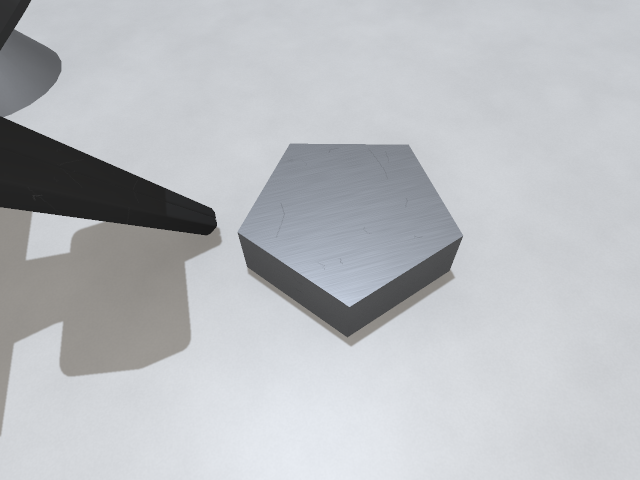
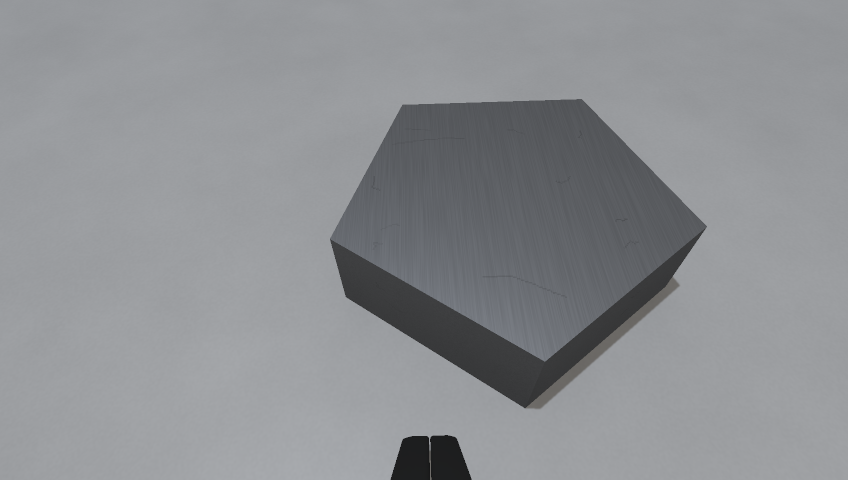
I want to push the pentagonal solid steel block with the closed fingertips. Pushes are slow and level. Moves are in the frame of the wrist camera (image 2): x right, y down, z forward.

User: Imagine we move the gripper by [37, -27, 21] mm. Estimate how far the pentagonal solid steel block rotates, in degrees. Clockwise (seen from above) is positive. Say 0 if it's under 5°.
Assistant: -32
